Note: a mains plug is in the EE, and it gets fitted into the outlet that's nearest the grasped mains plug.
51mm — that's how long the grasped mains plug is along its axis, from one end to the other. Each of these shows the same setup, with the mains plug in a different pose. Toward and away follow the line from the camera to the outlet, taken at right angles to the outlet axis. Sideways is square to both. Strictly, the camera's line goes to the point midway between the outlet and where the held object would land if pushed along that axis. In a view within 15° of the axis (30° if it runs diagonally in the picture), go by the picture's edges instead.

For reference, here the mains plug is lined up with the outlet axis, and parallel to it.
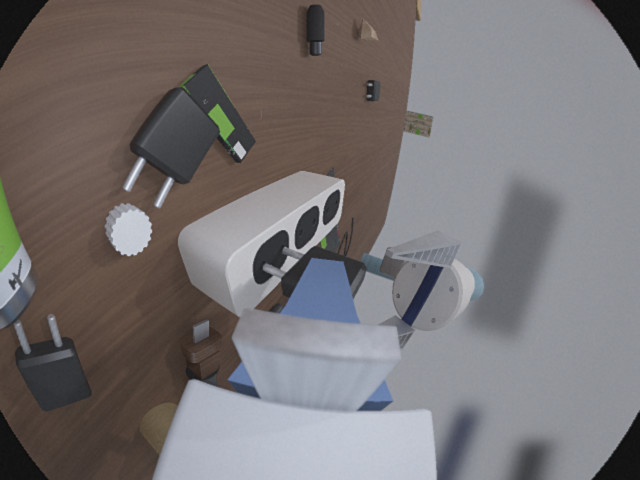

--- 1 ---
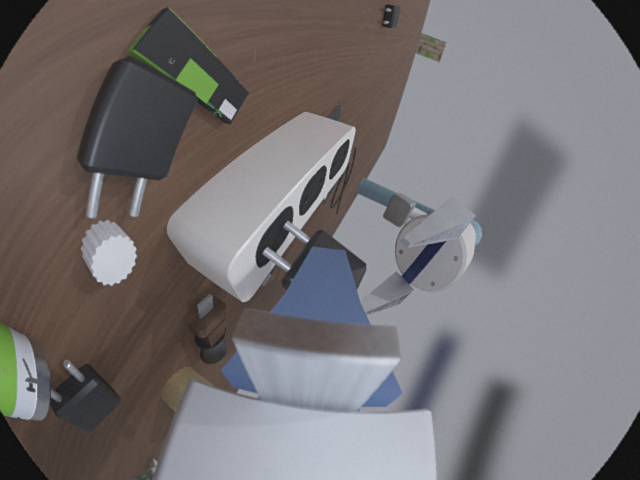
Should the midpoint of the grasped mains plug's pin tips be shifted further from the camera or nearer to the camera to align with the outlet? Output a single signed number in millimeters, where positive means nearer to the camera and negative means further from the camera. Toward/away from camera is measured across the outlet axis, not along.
-4.5

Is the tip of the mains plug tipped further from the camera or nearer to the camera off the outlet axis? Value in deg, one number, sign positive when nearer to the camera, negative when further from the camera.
19

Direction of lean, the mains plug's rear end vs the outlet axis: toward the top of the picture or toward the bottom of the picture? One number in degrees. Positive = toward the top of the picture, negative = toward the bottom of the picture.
-10

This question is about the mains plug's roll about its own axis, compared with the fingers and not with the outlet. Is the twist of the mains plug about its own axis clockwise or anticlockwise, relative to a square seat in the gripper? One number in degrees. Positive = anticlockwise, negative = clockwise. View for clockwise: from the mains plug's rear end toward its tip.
23

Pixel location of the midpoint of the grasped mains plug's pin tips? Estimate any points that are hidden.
(274, 236)

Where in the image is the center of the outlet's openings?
(276, 237)

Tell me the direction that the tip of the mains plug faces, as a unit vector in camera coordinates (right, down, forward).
[-0.79, -0.60, -0.13]

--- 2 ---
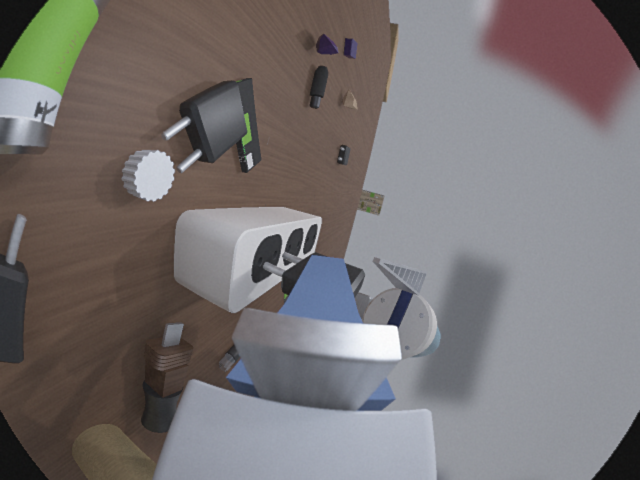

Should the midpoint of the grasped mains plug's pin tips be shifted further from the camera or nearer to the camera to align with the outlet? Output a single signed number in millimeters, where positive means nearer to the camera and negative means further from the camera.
-0.2

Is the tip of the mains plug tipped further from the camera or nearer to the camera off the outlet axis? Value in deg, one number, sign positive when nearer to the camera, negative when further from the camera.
-7

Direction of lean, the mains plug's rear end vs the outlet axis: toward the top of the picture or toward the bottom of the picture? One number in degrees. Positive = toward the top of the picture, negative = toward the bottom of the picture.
-3

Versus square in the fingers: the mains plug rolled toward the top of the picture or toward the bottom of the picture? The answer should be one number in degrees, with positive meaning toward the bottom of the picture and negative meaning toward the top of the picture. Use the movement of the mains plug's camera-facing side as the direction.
-14

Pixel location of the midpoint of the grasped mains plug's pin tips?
(274, 259)

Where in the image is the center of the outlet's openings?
(268, 258)

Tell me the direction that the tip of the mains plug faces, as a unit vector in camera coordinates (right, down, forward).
[-0.89, -0.31, 0.35]

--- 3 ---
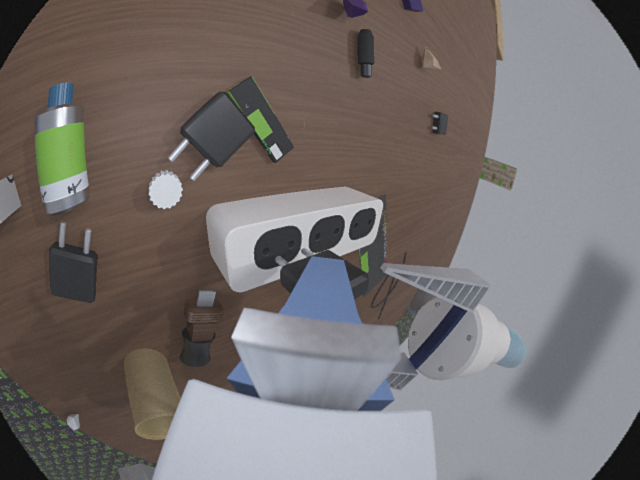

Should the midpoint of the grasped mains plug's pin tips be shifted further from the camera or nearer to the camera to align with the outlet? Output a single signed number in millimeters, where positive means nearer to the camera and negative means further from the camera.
5.3

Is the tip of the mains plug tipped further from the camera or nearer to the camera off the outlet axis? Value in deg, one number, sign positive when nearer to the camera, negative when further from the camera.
-4

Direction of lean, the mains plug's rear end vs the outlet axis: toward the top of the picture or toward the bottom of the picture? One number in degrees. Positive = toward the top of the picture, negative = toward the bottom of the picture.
1

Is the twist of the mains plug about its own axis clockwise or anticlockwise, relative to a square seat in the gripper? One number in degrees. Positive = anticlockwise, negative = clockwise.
-3

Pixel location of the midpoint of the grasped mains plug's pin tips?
(290, 254)

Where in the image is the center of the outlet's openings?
(279, 248)

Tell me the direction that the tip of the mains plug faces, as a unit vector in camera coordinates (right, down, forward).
[-0.62, -0.37, 0.69]
